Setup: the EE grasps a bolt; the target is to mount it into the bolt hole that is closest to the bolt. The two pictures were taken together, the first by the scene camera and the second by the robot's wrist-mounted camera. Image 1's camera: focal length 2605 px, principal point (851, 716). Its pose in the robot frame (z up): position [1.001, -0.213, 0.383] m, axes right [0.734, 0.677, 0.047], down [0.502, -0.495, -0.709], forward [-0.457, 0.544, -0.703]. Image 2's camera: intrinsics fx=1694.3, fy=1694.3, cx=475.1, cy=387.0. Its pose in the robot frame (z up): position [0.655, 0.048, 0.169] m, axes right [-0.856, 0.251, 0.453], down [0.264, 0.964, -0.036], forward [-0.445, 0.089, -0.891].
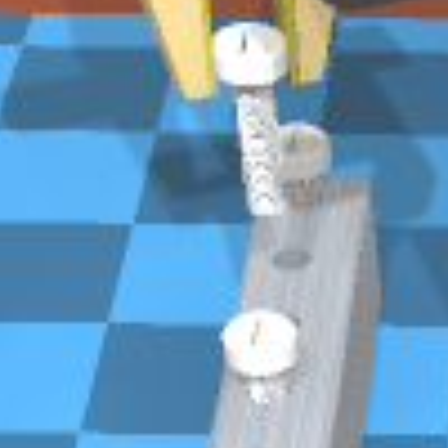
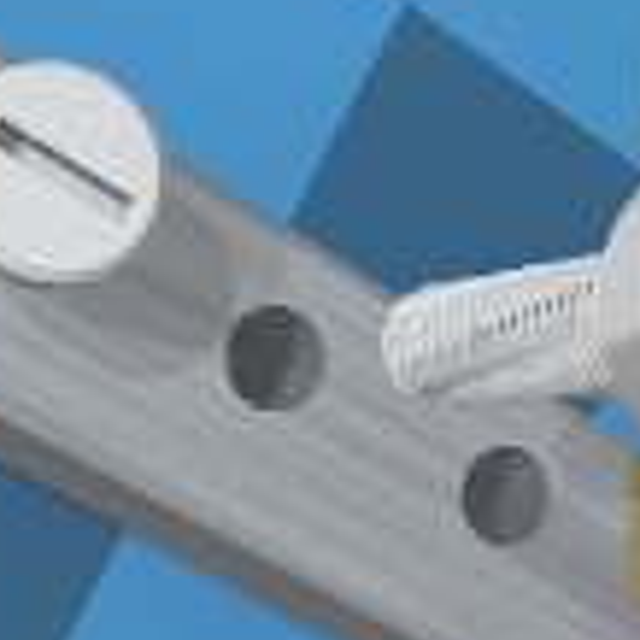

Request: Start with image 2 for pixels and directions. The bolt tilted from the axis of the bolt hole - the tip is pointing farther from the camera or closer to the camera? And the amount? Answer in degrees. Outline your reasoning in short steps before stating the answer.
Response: If it were straight, the bolt would be seen about 26° from end-on
It's seen about 26° from end-on
Its rear end leans 26 - 26 = 0°
So: 0 degrees
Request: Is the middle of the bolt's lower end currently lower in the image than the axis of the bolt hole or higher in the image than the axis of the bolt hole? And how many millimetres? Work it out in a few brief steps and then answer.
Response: Tip at (435, 345), bolt hole at (275, 358)
Gap along the axis ≈ 30.0 mm
Pushed straight in, it lands at (275, 366)
Its miss has a component of 8.0 px down in the image
Scale that way ≈ 12.31 px/mm
Offset = 8.0 / 12.31 = 0.6 mm
So: 0.6 mm lower
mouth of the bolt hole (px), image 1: (279, 323)
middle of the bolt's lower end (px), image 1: (267, 206)
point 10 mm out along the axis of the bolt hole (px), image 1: (274, 285)
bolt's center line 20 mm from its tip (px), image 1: (257, 123)
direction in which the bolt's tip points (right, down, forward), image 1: [-0.06, 0.71, 0.70]
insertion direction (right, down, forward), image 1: [-0.05, 0.71, 0.70]
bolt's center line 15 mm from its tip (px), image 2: (547, 332)
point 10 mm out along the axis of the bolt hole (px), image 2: (321, 351)
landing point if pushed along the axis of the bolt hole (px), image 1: (282, 322)
